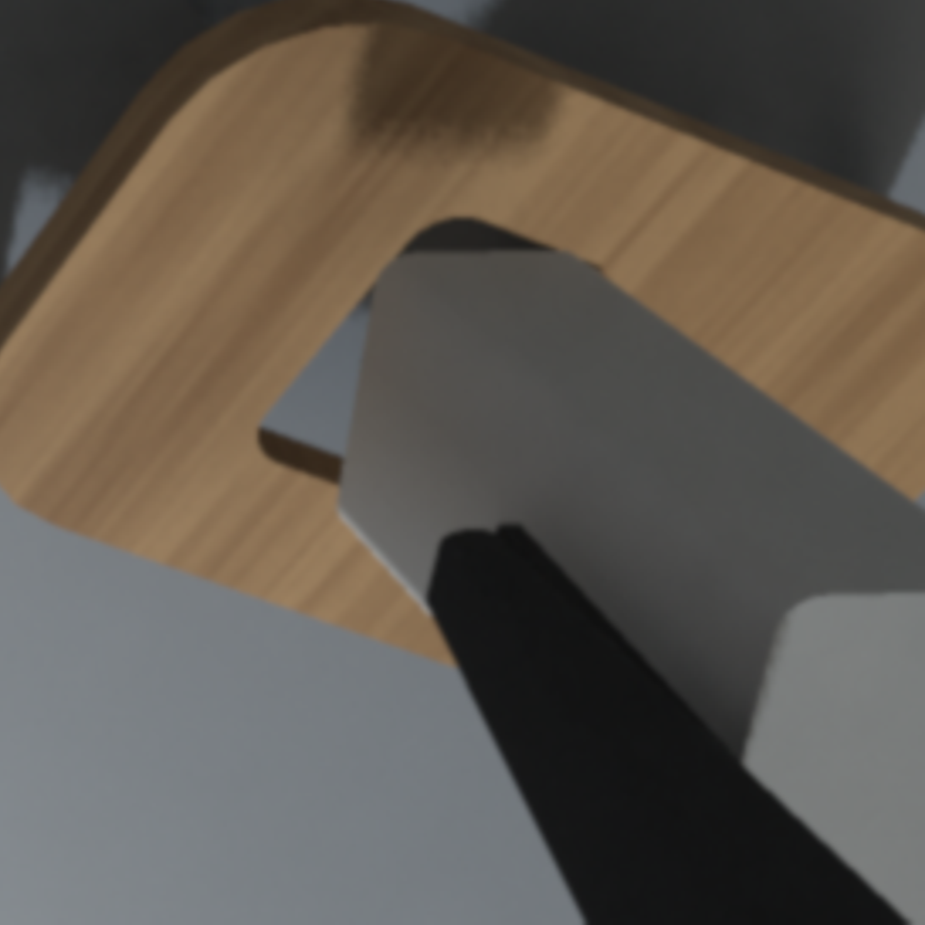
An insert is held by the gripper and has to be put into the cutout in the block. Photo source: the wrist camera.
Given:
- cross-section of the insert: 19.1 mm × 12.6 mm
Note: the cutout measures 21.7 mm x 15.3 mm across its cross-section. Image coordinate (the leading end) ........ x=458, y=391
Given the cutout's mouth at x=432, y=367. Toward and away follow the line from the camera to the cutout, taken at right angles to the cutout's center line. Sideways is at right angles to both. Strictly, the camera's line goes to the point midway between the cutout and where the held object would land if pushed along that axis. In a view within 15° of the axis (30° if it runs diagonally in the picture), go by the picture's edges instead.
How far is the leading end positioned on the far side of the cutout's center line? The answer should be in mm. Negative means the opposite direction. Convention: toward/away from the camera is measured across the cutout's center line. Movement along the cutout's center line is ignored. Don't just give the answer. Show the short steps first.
Leading end at x=458, y=391, cutout at x=432, y=367
Gap along the axis ≈ 8.9 mm
Pushed straight in, it lands at x=389, y=303
Its miss has a component of 77.5 px towards the camera
Scale that way ≈ 11.88 px/mm
Offset = 77.5 / 11.88 = 6.5 mm
So: -6.5
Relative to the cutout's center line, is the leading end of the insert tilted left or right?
left
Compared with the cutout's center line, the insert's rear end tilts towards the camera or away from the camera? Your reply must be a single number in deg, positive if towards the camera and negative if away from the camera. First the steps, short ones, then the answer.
If it were straight, the insert would be seen about 47° from end-on
It's seen about 42° from end-on
Its rear end leans 47 - 42 = 5° towards the camera, so its leading end points away from the camera
So: 5
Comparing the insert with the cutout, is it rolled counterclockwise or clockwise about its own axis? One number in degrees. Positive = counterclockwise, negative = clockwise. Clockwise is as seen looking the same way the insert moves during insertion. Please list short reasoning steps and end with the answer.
Across its leading end, its midline runs from x=432, y=525 to x=485, y=251
Matched to the cutout, that would run from x=374, y=516 to x=546, y=262
So it's rolled about 23° counterclockwise
So: 23
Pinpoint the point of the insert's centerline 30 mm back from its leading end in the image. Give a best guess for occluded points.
x=819, y=717
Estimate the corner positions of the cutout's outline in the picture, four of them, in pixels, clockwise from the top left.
x=439, y=202, x=638, y=280, x=426, y=518, x=237, y=448
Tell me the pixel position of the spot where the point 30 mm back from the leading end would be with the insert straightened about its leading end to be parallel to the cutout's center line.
x=770, y=788
